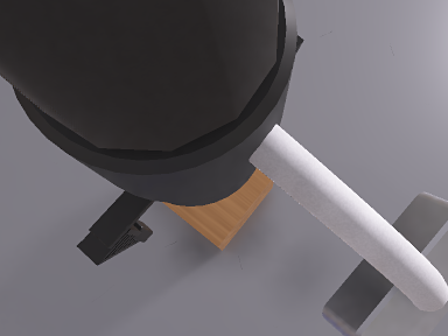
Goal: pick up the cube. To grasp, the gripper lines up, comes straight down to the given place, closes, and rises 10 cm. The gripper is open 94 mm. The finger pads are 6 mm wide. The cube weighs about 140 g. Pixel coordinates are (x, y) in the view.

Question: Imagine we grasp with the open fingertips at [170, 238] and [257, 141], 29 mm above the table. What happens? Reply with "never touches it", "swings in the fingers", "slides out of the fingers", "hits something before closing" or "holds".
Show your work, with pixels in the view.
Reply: Way in: clear.
The fingers overlap it by 32 mm from their tips.
Width at the pads: 61 mm
Once gripped, the pads press on it head-on.
Weight: about 140 g
Center of mass: [213, 188], 1 mm horizontally from the middle of where it's gripped
The pads can hold that.
Answer: holds
